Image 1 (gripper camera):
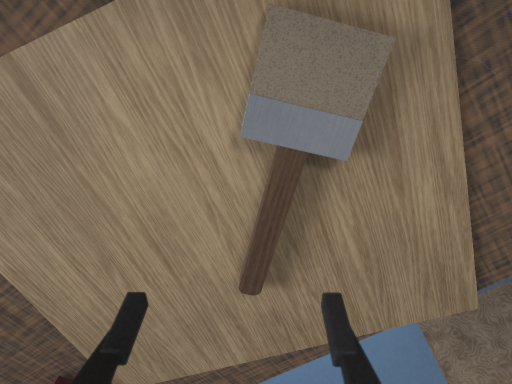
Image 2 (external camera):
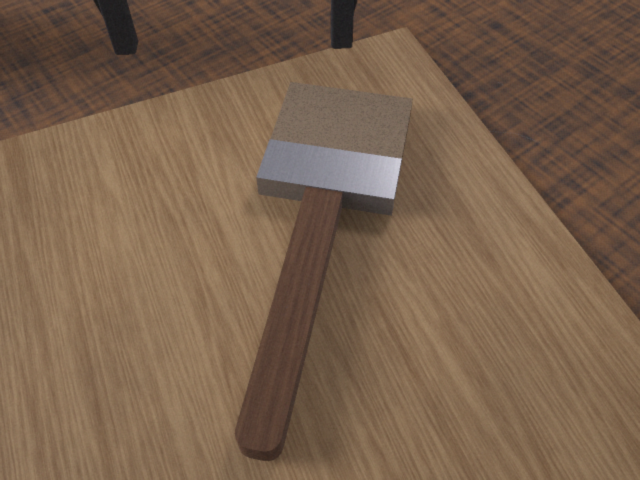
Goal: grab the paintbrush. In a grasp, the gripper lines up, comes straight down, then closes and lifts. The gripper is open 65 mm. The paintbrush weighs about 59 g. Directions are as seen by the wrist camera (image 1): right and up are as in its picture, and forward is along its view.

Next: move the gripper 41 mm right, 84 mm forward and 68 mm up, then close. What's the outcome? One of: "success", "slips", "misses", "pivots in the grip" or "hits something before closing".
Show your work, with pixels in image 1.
Open fingertips: (256, 148) and (359, 147)
Their height above the table: 6 mm
Way in: clear.
The fingers overlap it by 7 mm from their tips.
Width at the pads: 44 mm
Once gripped, the pads press on it about 15° from head-on.
Weight: about 59 g
Center of mass: (293, 144), 12 mm horizontally from the middle of where it's gripped
The pads can hold that.
Answer: success

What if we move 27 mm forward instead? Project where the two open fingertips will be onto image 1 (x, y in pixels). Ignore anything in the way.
(167, 279) and (309, 279)

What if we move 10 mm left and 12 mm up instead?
(121, 267) and (294, 267)

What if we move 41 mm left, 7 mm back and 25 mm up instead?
(26, 234) and (209, 234)

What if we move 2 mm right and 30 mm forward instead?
(173, 277) and (313, 278)
